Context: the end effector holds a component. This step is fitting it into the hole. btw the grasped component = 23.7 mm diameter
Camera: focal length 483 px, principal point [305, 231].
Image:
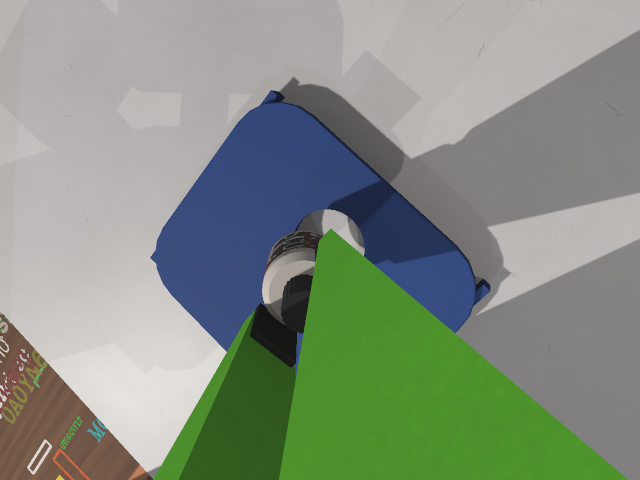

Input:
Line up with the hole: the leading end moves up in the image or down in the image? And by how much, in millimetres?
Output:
3.9 mm up

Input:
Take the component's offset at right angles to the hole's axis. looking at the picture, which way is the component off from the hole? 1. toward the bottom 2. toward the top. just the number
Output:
1

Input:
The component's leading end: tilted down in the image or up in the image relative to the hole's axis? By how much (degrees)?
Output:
4° up

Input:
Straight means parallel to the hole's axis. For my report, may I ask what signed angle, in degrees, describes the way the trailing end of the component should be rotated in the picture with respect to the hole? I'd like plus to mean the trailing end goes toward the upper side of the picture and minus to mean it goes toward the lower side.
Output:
+4°

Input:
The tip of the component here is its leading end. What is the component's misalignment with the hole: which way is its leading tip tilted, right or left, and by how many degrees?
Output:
Left, 20 degrees

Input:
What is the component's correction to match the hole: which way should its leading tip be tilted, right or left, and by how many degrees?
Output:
Right, 20 degrees

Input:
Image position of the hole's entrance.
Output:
[327, 246]

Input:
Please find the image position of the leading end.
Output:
[304, 263]

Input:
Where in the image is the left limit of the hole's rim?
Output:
[292, 243]

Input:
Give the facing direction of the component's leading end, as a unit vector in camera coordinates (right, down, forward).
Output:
[0.00, -0.27, 0.96]

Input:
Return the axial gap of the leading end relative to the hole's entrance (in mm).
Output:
9.9

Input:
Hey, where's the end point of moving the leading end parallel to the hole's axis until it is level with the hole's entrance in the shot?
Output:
[314, 256]
